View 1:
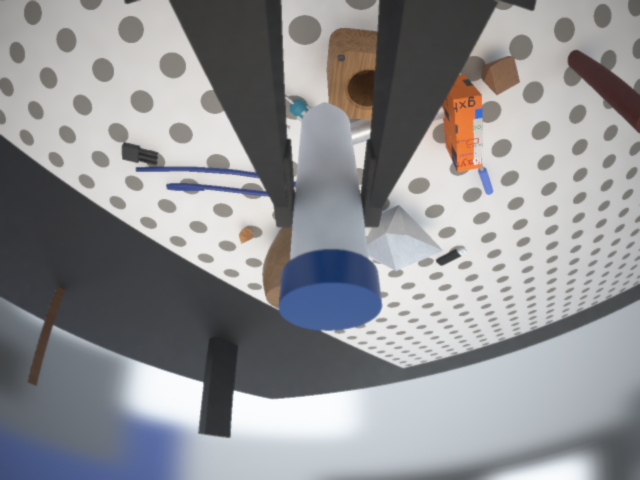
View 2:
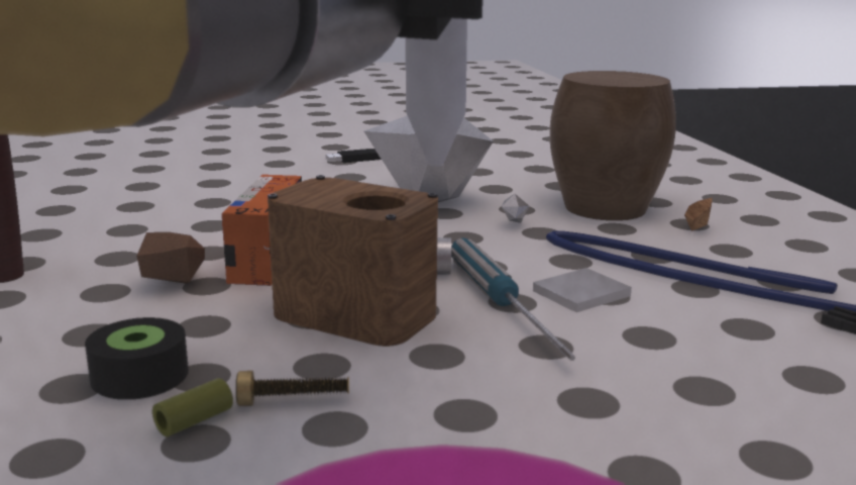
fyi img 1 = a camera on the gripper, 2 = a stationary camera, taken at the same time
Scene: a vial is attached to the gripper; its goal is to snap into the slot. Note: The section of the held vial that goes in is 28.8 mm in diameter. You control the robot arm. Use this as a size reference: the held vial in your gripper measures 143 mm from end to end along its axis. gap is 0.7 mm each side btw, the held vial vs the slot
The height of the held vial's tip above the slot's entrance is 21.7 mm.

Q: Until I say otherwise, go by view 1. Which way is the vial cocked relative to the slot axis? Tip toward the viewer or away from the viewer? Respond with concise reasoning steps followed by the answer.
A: Tip at (324,107)
50 mm back along its center line: (326,148)
If it were straight, that would be at (326,151)
The difference has a component of 3.1 px toward the viewer
At about 1.51 px/mm, that's 3.1 / 1.51 = 2.1 mm
Its rear end leans asin(2.1 / 50) = 2° that way, so its tip points away from the viewer
Answer: away
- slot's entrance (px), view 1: (368,89)
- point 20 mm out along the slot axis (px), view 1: (372,102)
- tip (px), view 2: (435,164)
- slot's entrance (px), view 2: (376,200)
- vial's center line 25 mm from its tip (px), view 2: (435,114)
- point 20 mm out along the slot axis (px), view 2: (375,162)
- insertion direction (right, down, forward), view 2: [-0.01, 0.94, 0.34]
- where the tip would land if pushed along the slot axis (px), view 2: (435,206)
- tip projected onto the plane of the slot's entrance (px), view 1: (324,92)

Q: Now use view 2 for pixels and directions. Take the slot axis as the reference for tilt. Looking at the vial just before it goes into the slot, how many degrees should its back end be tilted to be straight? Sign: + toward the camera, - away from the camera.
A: -2°

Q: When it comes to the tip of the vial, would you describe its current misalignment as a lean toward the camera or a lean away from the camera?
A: Away
